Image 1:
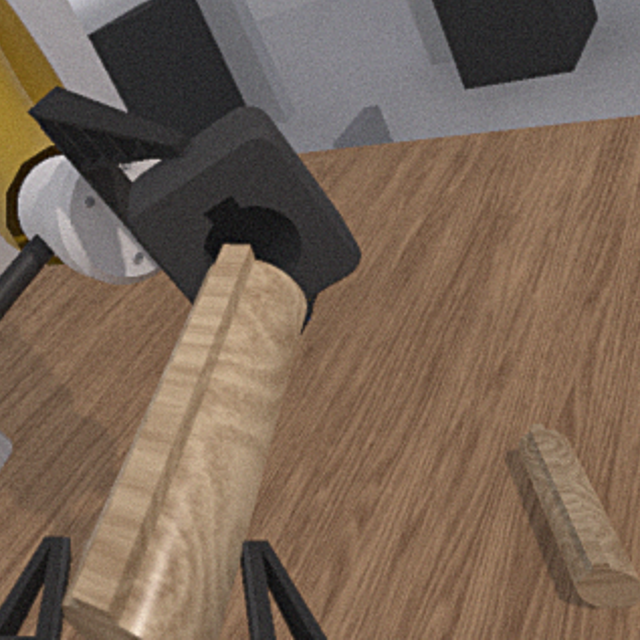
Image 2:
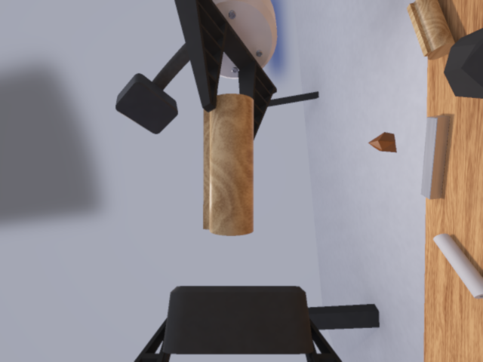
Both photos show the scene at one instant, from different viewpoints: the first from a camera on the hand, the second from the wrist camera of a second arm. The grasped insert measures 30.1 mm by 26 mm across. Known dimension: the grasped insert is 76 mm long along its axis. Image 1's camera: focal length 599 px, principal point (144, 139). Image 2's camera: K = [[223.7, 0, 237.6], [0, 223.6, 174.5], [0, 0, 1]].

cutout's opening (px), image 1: (252, 249)
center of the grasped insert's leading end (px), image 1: (254, 294)
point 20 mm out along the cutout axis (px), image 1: (262, 288)
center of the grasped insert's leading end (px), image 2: (231, 230)
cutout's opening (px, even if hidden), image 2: (243, 288)
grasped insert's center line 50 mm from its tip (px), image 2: (231, 145)
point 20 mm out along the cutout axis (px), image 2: (243, 248)
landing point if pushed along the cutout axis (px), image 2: (230, 288)
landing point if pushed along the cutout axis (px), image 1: (240, 234)
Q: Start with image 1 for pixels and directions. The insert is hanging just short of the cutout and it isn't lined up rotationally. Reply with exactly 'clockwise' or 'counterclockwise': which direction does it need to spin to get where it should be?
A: counterclockwise
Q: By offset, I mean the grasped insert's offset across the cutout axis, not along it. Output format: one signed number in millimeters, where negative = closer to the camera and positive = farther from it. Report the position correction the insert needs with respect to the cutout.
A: 6.2
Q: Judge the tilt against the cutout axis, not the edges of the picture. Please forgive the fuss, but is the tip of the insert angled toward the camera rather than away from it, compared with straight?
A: Yes
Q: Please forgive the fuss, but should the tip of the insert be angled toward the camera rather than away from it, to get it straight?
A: No
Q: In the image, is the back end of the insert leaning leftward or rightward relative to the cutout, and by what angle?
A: Leftward, 26°
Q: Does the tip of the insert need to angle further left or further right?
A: Further left
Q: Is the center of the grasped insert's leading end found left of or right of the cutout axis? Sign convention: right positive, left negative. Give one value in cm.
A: -0.24
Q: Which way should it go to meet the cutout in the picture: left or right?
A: Right
